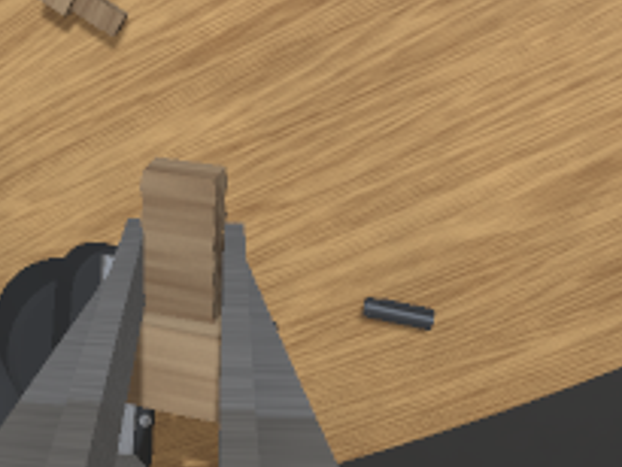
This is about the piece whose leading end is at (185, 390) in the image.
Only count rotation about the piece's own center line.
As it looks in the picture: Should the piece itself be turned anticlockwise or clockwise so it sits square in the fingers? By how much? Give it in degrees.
15° anticlockwise
